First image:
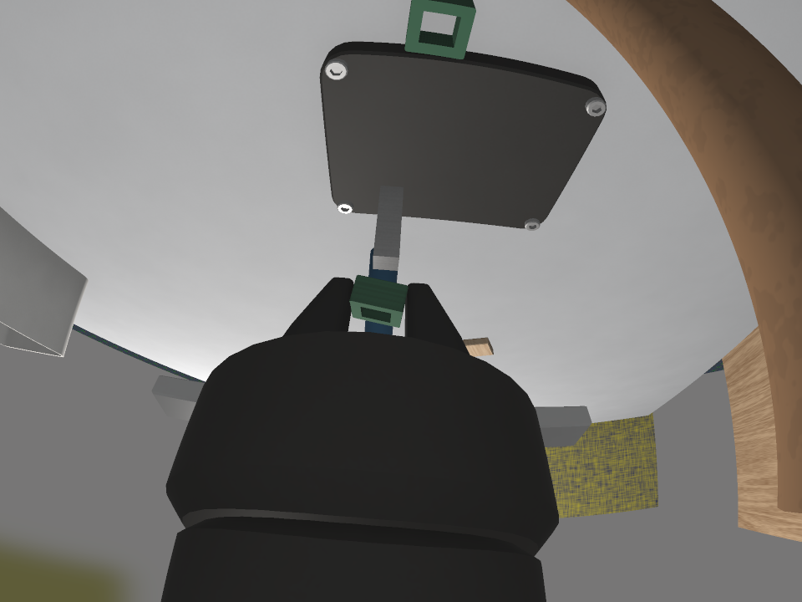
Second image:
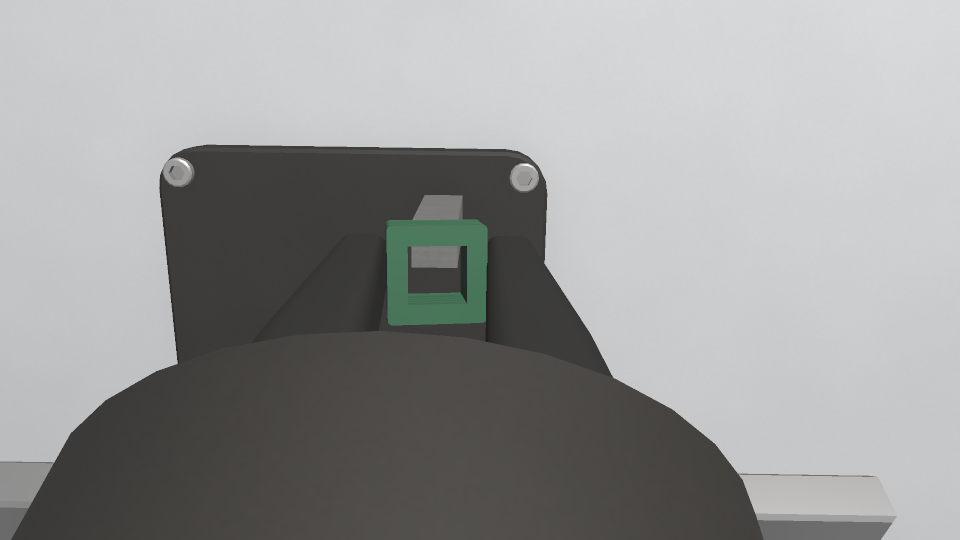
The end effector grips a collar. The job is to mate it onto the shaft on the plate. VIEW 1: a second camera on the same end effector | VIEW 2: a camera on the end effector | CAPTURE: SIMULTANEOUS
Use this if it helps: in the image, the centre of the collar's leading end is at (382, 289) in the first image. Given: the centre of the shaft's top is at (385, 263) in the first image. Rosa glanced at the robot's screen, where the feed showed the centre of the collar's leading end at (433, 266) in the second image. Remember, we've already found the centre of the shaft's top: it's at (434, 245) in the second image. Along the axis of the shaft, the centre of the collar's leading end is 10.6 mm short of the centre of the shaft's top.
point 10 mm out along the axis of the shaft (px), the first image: (383, 289)
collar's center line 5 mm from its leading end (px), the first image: (378, 304)
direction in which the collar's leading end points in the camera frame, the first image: [0.21, -0.91, 0.36]
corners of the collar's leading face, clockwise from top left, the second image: (385, 219), (479, 219), (478, 310), (386, 312)
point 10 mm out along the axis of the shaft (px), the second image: (430, 258)
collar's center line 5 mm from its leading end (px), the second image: (435, 271)
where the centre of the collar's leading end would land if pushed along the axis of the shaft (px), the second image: (437, 251)
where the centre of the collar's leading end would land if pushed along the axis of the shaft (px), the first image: (384, 261)
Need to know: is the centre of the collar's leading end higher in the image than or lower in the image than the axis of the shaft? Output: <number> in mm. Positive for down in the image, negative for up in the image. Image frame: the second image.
1
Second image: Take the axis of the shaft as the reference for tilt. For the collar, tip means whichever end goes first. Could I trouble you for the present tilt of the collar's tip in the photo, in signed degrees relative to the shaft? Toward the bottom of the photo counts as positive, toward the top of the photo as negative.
+5°
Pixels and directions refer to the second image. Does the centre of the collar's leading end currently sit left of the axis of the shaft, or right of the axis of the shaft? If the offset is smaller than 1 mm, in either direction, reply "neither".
neither
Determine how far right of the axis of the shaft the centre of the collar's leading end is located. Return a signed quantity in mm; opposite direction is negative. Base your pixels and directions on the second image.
0
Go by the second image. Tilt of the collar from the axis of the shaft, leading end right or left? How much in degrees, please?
left, 9°
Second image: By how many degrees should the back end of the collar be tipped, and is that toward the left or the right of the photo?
9°, toward the left.
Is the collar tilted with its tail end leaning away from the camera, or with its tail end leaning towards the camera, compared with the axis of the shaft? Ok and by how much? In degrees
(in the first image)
away, 5°
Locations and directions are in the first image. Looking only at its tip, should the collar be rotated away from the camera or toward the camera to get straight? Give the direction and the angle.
Away from the camera, 5°
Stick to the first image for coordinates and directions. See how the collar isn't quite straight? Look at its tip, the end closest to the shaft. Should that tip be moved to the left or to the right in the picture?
Left
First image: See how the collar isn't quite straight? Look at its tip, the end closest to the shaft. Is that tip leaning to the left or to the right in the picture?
Right
